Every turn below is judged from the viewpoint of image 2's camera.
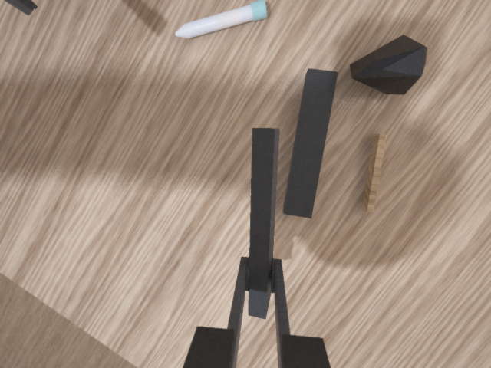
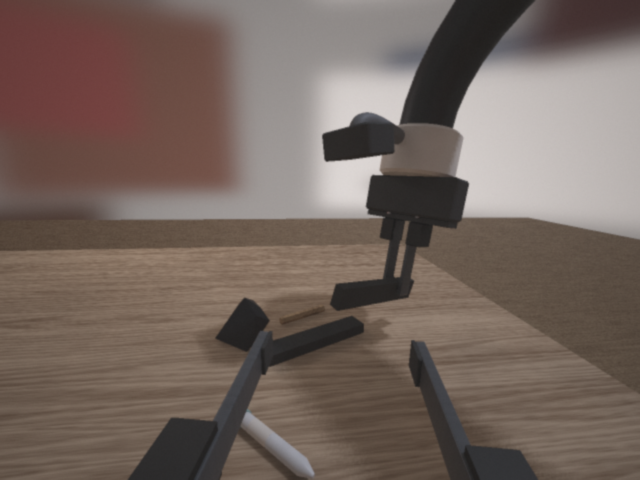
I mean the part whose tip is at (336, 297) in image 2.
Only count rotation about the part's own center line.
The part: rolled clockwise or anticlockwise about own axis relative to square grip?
clockwise
